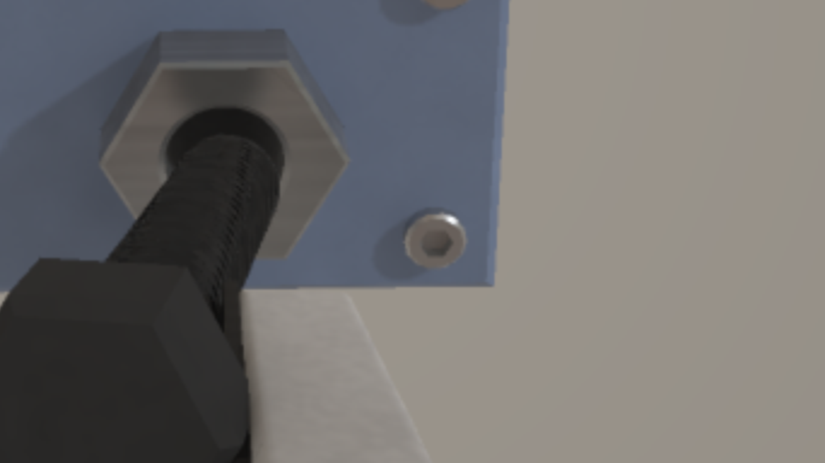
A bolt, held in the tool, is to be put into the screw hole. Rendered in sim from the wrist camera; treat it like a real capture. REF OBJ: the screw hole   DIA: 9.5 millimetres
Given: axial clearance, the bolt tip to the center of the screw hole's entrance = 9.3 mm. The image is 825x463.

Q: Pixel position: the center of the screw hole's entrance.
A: (224, 164)
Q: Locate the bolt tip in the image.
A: (228, 186)
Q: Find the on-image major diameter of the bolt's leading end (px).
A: 105
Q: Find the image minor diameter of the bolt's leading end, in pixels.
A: 101
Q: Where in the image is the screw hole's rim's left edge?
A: (164, 169)
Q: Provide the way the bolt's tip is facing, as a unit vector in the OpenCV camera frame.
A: [0.16, -0.10, 0.98]
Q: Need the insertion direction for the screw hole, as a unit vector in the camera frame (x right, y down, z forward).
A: [0.00, -0.34, 0.94]
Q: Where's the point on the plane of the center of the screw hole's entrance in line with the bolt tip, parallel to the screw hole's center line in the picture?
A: (224, 132)
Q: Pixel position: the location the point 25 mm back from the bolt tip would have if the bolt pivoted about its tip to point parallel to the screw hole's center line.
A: (242, 372)
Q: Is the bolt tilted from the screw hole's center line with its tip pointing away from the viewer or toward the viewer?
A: Away
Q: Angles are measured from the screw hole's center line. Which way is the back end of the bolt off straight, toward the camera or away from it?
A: Toward the camera, by 15°.
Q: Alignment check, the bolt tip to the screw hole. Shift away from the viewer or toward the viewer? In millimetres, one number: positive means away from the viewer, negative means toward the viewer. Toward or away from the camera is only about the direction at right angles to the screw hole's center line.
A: +2.8
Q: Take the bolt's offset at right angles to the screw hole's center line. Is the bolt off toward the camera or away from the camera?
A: toward the camera
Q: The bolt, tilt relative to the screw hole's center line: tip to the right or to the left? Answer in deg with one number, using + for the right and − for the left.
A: +8
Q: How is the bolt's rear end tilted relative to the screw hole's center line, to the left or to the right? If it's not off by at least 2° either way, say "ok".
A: Left
